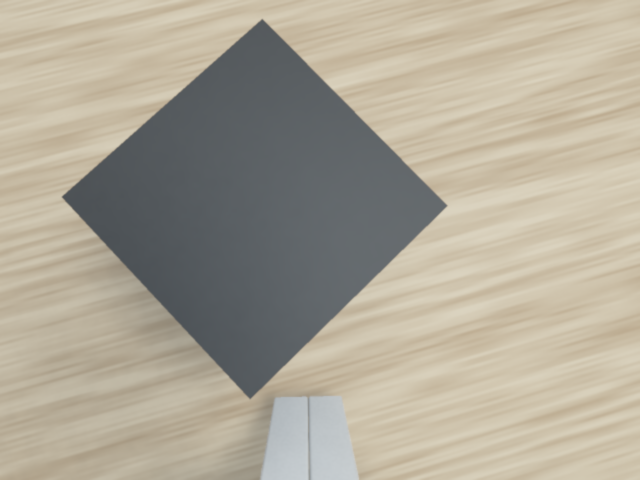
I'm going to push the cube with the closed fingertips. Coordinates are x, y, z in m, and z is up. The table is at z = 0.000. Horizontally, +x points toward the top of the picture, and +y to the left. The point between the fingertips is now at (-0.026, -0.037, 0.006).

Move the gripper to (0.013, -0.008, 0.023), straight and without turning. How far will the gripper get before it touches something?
About 0.012 m
